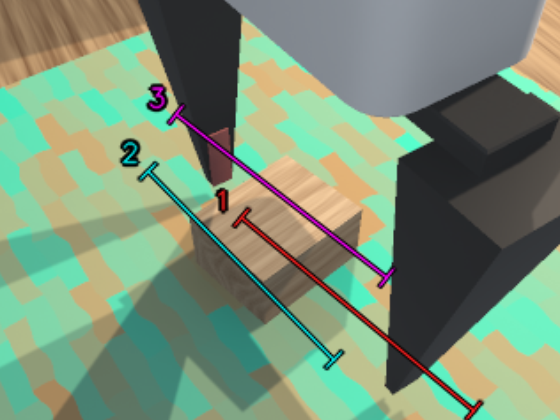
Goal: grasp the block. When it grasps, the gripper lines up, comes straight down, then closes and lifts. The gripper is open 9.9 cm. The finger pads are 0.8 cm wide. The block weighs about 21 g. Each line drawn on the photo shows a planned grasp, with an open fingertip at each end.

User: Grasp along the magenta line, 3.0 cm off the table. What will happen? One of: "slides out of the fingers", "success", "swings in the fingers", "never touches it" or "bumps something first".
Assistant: never touches it
